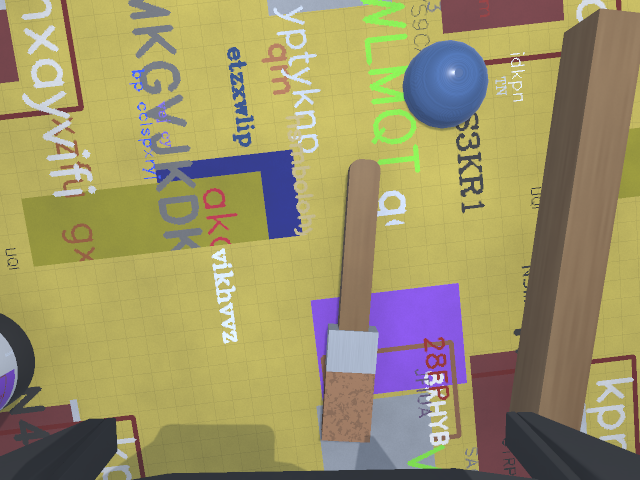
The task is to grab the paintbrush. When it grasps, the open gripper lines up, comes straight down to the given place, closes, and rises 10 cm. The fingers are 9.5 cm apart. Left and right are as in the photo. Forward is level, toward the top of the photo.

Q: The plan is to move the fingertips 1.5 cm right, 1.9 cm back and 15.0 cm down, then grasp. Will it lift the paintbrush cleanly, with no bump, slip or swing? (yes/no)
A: yes
